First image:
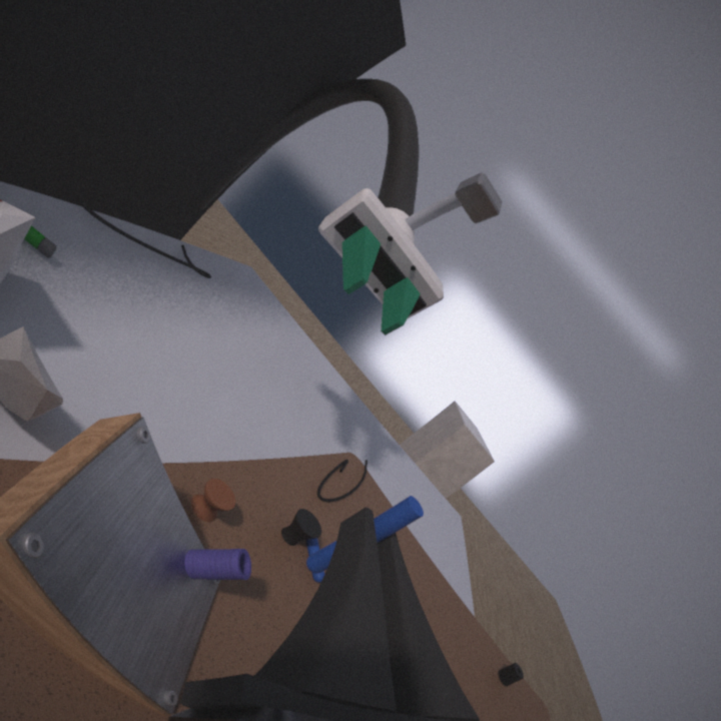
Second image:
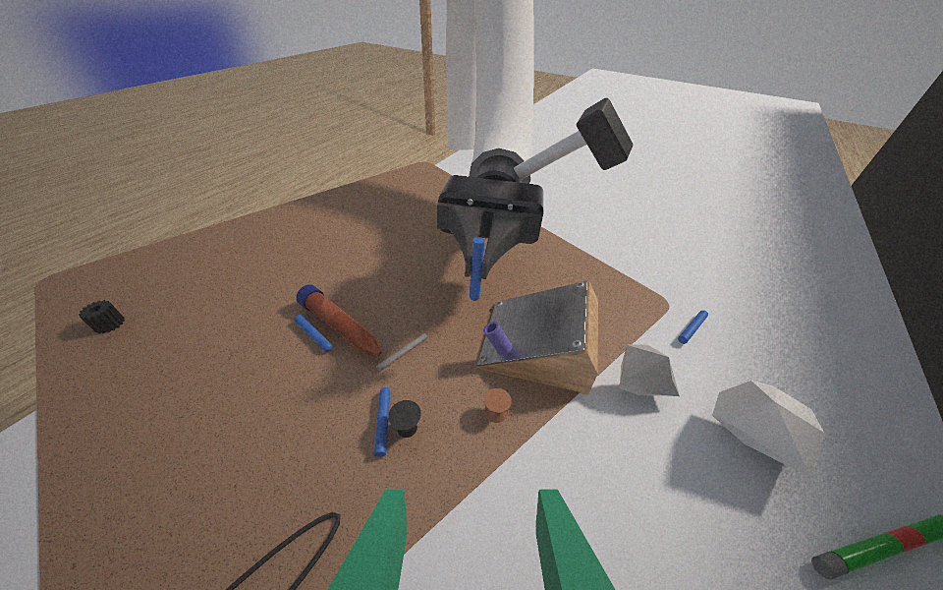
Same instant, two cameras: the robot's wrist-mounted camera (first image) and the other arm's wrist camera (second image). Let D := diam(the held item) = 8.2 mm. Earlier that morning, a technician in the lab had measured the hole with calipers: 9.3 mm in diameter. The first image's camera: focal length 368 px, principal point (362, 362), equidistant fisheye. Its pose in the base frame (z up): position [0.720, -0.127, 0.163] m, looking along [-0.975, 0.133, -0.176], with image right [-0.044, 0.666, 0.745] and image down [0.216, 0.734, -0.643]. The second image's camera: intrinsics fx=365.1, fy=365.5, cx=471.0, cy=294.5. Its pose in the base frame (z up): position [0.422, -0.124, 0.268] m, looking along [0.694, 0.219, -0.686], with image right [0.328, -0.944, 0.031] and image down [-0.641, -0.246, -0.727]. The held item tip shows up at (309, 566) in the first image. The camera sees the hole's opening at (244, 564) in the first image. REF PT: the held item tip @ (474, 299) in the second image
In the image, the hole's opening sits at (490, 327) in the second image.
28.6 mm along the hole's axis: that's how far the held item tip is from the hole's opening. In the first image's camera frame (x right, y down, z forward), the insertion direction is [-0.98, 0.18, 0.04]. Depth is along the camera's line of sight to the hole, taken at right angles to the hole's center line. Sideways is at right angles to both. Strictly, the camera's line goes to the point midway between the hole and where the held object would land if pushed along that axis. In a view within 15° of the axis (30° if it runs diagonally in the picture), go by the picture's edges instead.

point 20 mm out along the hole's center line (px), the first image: (289, 562)
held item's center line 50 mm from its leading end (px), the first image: (411, 508)
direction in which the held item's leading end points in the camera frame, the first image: [-0.74, 0.62, 0.26]
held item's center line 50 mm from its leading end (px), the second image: (478, 242)
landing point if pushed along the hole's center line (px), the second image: (491, 325)
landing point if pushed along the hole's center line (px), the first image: (243, 569)

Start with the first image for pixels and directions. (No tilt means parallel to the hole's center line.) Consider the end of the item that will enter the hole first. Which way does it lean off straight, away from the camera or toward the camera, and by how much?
Away from the camera, 27°

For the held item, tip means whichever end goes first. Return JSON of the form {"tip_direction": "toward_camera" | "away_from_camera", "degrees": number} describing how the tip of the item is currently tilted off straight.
{"tip_direction": "away_from_camera", "degrees": 27}

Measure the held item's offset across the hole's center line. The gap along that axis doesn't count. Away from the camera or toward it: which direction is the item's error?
Toward the camera.

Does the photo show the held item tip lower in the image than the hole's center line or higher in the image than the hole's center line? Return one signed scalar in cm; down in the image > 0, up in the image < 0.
0.2

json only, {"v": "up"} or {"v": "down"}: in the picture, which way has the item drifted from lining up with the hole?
{"v": "down"}

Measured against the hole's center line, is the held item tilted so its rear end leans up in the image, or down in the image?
up

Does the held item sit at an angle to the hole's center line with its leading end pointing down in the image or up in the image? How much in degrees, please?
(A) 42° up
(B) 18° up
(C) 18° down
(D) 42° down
C
